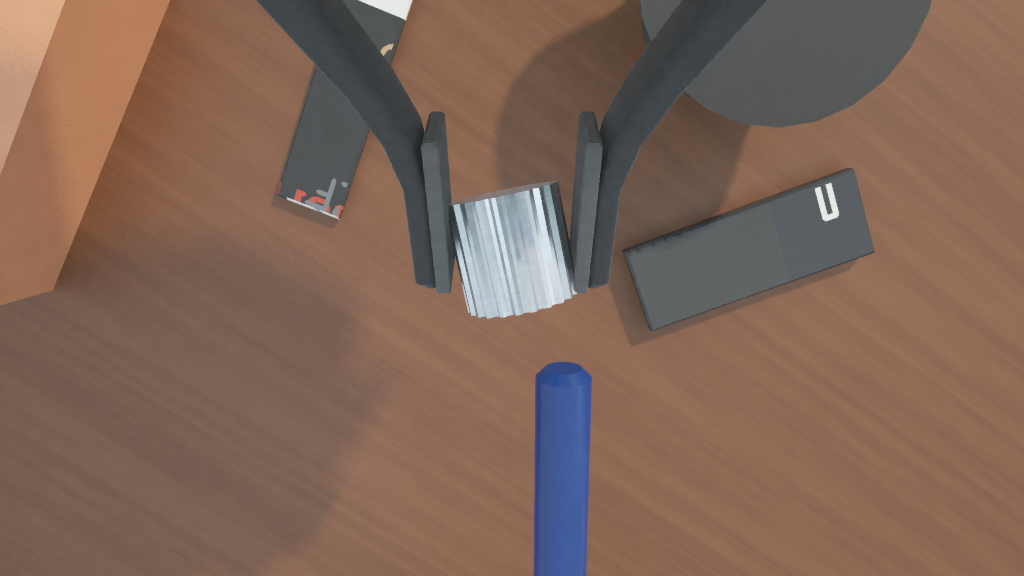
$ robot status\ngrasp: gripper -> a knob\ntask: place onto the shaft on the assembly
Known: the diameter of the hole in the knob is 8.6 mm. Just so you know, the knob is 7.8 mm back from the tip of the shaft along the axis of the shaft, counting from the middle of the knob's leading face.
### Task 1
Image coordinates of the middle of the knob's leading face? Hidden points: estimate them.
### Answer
[523, 299]
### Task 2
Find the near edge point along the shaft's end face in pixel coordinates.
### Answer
[564, 374]
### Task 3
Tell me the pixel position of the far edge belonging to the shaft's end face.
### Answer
[563, 361]
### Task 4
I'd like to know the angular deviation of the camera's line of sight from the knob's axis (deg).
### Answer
77°
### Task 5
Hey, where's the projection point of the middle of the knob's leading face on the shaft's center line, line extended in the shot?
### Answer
[564, 315]
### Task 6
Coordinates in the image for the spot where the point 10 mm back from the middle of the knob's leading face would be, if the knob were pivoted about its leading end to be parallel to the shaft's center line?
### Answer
[523, 237]
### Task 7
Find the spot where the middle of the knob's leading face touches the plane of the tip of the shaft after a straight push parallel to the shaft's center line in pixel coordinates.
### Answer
[522, 347]
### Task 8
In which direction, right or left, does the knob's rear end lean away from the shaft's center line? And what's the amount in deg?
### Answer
Left, 12°
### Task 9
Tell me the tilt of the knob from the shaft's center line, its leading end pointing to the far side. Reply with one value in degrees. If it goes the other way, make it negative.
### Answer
1
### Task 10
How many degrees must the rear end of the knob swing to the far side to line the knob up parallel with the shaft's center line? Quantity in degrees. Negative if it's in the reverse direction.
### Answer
1
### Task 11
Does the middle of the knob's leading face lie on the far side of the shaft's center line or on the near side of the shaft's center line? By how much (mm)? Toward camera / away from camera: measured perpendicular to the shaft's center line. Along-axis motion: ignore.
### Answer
Far side, 9.6 mm
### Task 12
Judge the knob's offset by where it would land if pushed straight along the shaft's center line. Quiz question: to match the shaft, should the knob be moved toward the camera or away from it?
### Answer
Toward it
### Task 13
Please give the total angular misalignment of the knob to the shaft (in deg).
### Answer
12°
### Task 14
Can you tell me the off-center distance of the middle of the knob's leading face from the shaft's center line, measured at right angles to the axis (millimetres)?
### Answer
11.5 mm
